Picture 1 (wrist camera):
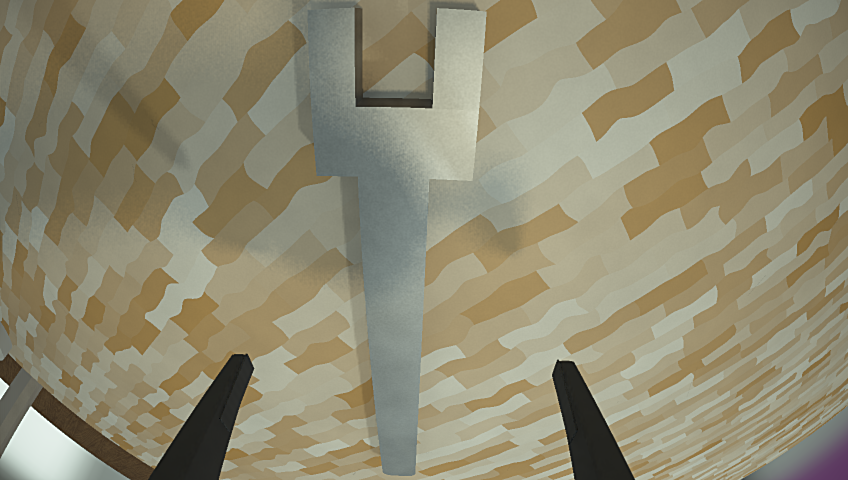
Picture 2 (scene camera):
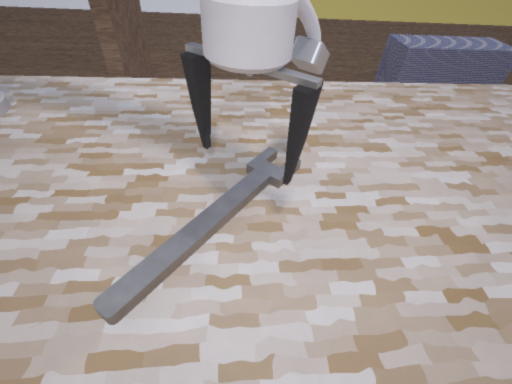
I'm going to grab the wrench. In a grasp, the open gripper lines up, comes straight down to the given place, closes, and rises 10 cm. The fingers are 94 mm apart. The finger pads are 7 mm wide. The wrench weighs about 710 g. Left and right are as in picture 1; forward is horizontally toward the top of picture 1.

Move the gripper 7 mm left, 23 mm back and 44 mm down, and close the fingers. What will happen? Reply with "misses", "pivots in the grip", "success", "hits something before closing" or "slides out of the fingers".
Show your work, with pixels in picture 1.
Open fingertips: (284, 316) and (503, 320)
Their height above the table: 9 mm
Way in: clear.
The fingers overlap it by 5 mm from their tips.
Width at the pads: 22 mm
Once gripped, the pads press on it head-on.
Weight: about 710 g
Center of mass: (396, 325), 5 mm horizontally from the middle of where it's gripped
The pads can hold that.
Answer: success
